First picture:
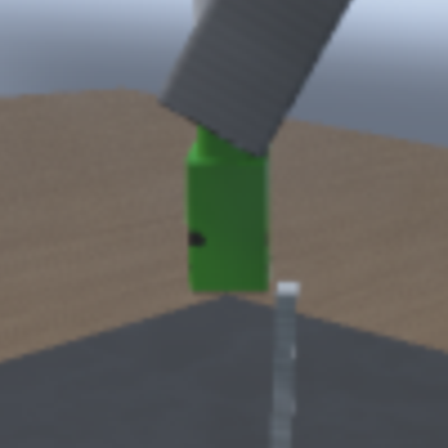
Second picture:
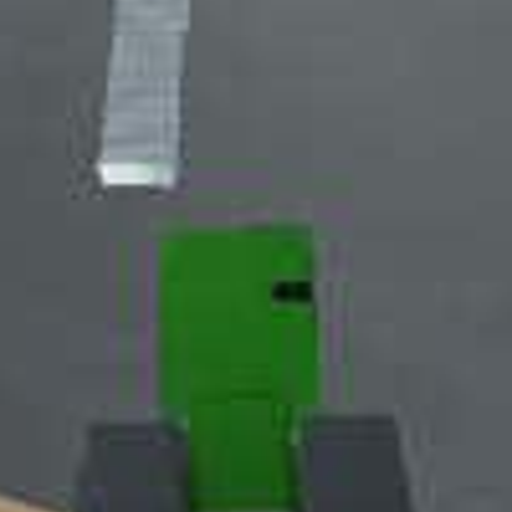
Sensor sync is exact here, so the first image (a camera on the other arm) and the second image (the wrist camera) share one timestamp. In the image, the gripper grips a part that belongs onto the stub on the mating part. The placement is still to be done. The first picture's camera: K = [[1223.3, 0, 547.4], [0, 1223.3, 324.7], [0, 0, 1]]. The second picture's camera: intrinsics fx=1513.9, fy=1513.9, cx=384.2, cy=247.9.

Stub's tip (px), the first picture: (287, 287)
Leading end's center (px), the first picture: (232, 277)
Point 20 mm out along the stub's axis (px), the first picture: (292, 141)
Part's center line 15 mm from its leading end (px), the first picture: (229, 162)
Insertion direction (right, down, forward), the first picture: [-0.10, 0.95, 0.29]
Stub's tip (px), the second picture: (137, 175)
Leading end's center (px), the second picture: (236, 256)
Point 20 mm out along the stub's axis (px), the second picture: (120, 375)
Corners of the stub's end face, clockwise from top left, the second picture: (99, 164), (173, 165), (174, 185), (102, 184)
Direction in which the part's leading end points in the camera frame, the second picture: [-0.08, -0.82, 0.56]
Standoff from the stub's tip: 3 mm
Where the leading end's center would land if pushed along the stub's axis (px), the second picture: (238, 225)
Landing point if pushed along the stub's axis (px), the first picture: (231, 303)
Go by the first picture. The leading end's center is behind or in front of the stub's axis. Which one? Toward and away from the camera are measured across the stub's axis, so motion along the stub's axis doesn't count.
In front
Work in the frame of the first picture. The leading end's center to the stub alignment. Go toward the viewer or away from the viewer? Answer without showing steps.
Away
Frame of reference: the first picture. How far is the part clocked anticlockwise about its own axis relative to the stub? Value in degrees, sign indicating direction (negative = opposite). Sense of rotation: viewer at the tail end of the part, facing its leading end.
0
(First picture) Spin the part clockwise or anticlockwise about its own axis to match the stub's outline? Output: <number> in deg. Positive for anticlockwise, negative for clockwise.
0
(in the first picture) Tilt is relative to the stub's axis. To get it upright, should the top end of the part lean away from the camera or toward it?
away
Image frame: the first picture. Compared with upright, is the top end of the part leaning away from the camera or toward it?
toward
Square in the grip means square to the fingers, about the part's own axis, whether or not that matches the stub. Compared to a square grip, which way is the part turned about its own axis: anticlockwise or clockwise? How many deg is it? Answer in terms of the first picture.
0 degrees
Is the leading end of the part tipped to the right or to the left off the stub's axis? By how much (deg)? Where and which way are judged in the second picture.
Left, 3 degrees
